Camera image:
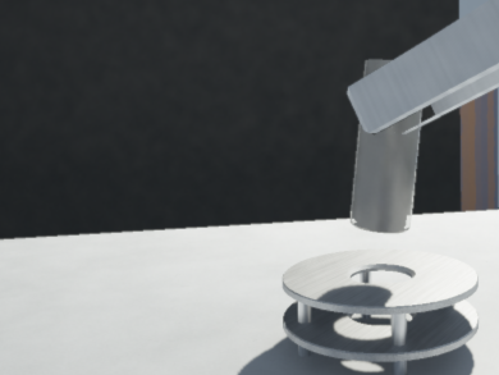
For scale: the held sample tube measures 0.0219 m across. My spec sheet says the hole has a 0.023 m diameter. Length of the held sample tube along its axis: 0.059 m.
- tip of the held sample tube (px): [379, 227]
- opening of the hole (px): [380, 273]
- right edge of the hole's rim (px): [411, 273]
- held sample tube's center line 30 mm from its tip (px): [387, 144]
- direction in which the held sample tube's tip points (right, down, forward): [-0.10, 1.00, 0.02]
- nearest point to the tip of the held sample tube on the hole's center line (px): [380, 224]
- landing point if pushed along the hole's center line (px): [380, 277]
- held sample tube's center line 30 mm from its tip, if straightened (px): [378, 144]
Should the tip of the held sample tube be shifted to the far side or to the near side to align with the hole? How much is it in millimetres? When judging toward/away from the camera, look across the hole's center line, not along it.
far side, 4.5 mm
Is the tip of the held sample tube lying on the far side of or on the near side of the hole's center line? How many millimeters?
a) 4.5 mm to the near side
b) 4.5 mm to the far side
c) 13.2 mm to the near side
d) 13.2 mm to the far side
a
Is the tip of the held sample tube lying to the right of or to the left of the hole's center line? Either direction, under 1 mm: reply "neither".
neither
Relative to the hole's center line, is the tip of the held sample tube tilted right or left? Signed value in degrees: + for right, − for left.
-6
